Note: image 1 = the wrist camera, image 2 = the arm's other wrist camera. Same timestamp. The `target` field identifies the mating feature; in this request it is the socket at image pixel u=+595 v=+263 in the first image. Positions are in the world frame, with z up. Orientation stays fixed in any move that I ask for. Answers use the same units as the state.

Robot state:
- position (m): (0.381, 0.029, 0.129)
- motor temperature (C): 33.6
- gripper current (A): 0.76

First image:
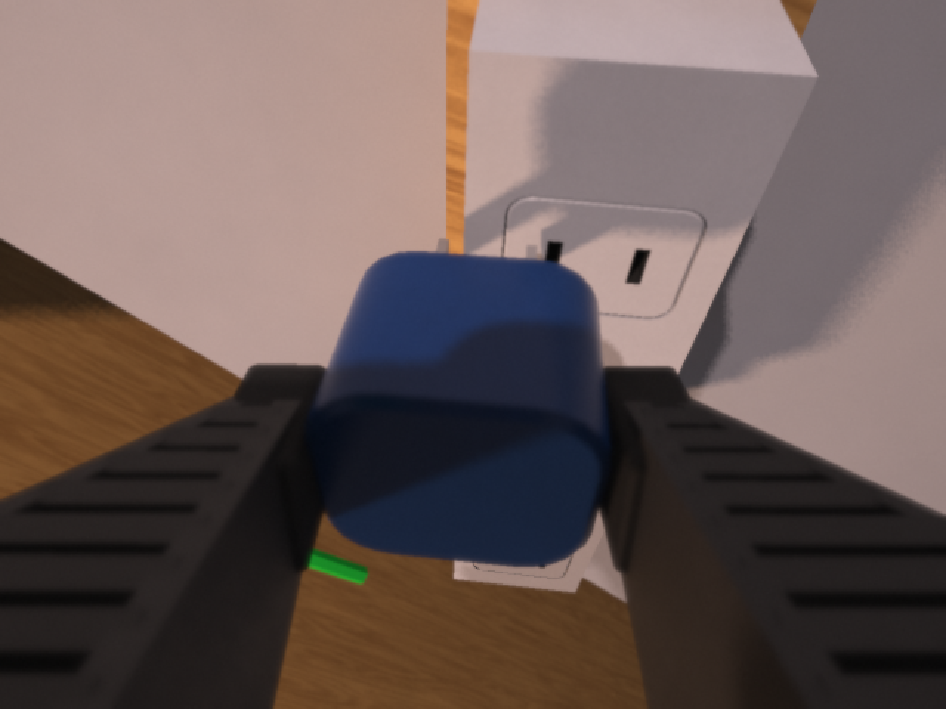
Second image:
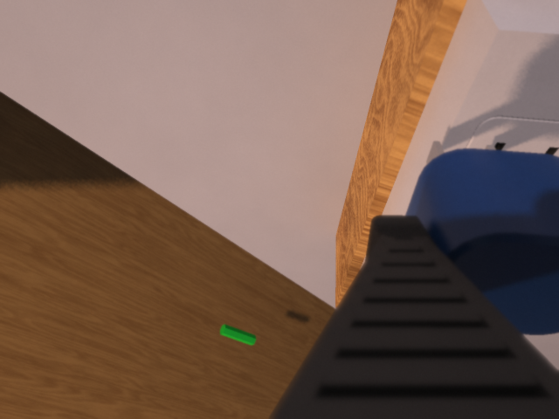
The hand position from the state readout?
(0.381, 0.029, 0.129)

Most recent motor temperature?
33.6 C
